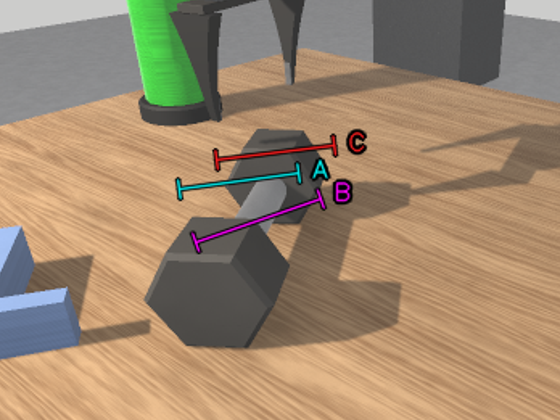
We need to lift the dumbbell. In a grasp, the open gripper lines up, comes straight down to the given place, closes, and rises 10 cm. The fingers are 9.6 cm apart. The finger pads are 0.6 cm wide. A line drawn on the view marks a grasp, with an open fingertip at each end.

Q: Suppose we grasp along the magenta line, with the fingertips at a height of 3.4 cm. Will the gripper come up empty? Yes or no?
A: Yes
